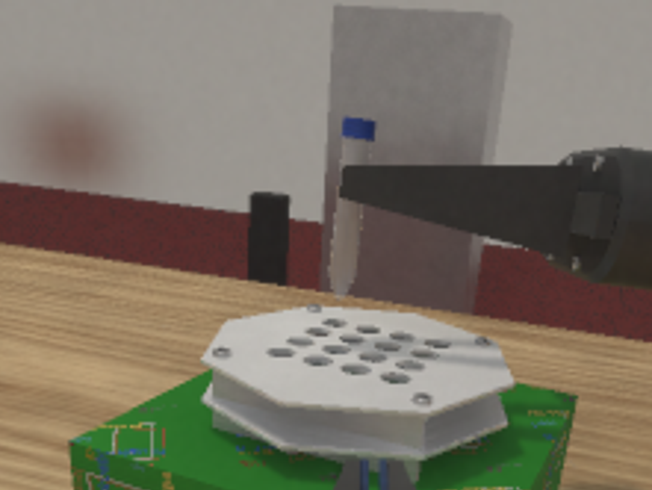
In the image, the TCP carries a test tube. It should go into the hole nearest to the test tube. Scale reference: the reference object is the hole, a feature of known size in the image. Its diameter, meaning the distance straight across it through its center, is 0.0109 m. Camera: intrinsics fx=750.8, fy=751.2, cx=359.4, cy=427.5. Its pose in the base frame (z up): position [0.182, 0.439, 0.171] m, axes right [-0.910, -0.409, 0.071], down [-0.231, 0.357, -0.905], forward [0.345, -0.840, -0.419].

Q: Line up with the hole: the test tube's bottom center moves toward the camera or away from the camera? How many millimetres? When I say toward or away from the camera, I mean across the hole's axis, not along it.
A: Unclear from this view: probably between 15 mm toward and 1 mm toward. A closer look or another angle would help.

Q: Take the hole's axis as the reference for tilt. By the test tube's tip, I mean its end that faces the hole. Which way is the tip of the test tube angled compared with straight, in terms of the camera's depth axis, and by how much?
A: Toward the camera, 7°

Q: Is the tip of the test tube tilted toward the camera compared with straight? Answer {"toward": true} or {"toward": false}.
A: {"toward": true}

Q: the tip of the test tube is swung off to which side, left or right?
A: left

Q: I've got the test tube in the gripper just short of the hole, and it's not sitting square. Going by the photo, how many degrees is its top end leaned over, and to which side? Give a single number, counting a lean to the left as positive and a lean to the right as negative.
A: -3°

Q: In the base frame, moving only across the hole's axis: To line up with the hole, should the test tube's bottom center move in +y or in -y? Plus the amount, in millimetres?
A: +y, 3 mm

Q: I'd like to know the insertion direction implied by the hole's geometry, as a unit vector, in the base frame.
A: [0.00, 0.00, -1.00]

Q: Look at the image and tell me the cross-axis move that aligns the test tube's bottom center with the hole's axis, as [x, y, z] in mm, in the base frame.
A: [-1.5, 3.3, 0.0]

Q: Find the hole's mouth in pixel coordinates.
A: (336, 349)

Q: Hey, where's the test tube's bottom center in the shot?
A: (339, 299)

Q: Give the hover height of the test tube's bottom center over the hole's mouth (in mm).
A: 18 mm

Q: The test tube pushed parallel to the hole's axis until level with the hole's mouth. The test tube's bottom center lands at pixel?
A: (336, 346)

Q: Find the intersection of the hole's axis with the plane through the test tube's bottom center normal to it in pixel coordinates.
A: (338, 301)
